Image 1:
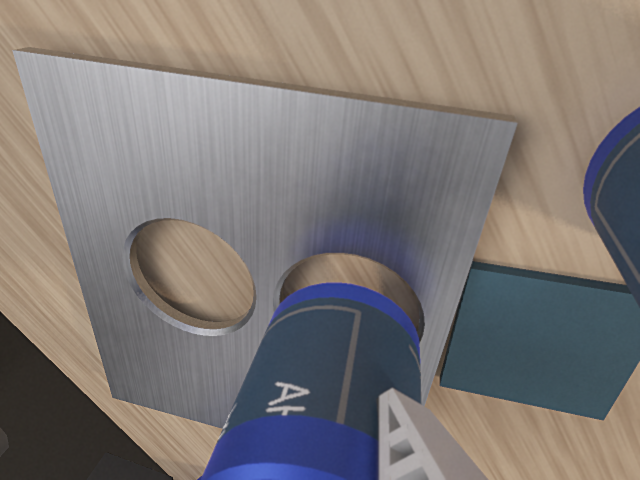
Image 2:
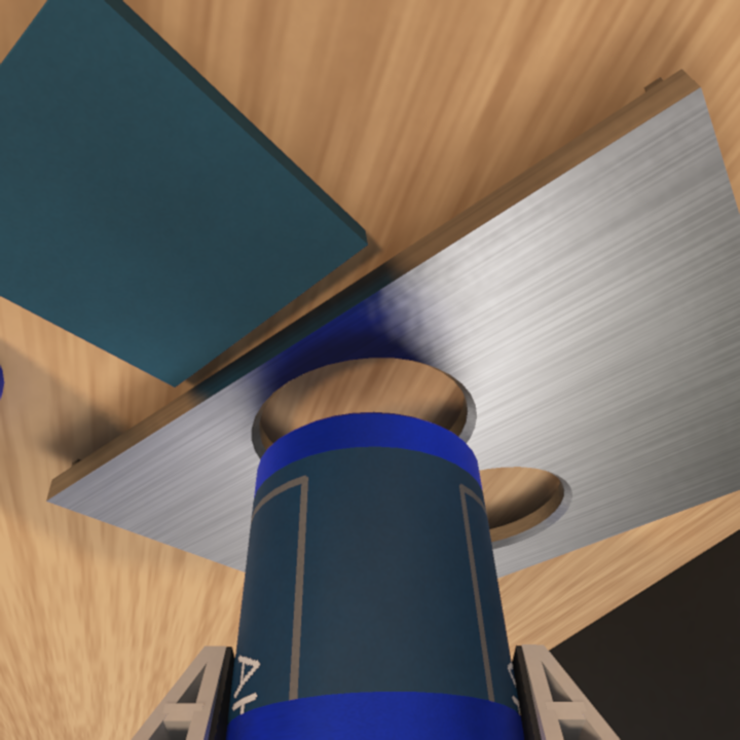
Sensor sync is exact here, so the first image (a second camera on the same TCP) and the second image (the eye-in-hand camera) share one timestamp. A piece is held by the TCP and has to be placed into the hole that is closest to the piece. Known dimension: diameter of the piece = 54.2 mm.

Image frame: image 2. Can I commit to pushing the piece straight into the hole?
Not yet. Swing the piece's rear end 5° right, pivoting on its leading end. Shift the piece 0.6 mm right and 1.3 mm away from the camera. Then slide it straight in.
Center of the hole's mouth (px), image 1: (345, 317)
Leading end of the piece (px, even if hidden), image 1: (342, 341)
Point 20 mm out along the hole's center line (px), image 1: (334, 355)
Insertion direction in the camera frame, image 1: [0.24, -0.52, 0.82]
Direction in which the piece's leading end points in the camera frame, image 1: [0.18, -0.47, 0.86]
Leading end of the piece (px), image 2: (368, 473)
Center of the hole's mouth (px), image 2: (365, 433)
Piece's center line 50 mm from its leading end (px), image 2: (373, 696)
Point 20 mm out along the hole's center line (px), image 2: (374, 501)
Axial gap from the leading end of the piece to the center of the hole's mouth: 12.7 mm
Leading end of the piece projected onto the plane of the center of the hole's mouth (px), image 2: (362, 431)
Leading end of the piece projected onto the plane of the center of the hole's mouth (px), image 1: (349, 318)
